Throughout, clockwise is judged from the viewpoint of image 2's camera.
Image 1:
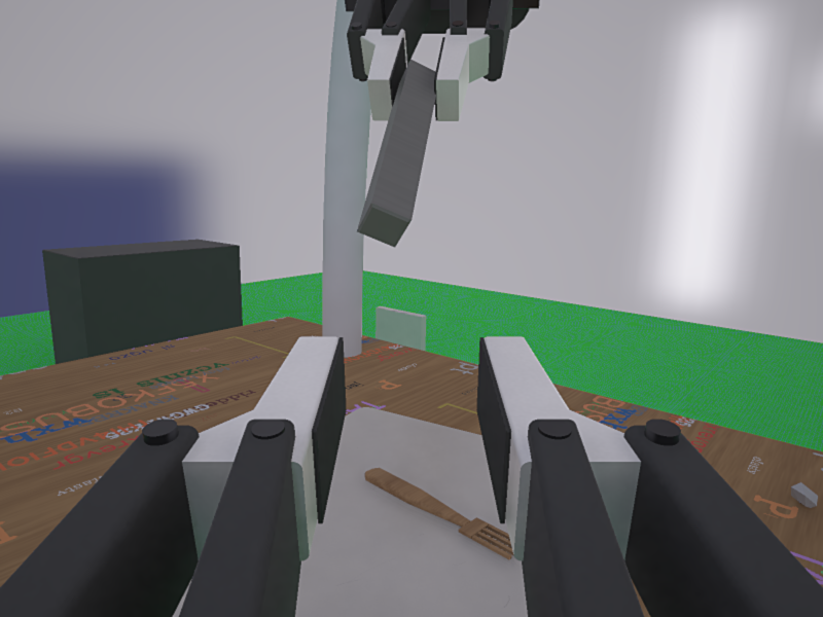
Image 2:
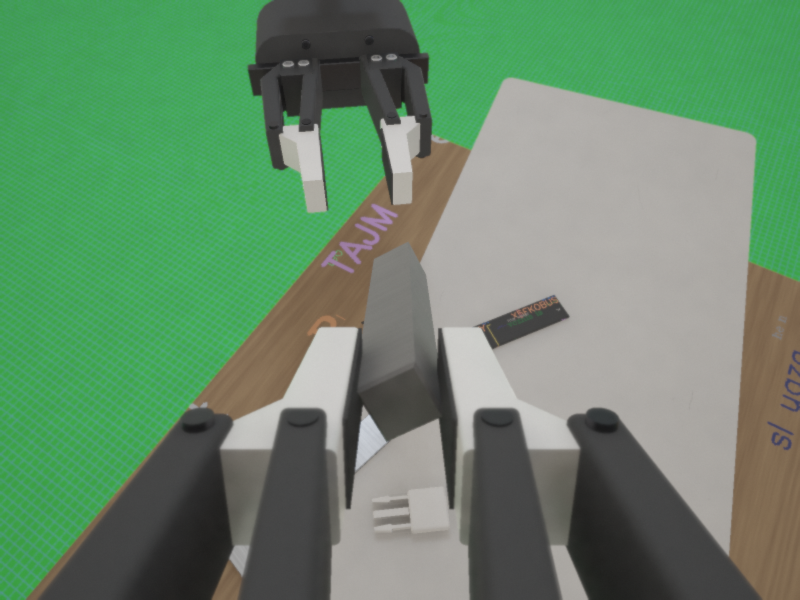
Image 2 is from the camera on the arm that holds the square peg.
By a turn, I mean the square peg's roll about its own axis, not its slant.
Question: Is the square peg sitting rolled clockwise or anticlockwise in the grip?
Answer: anticlockwise
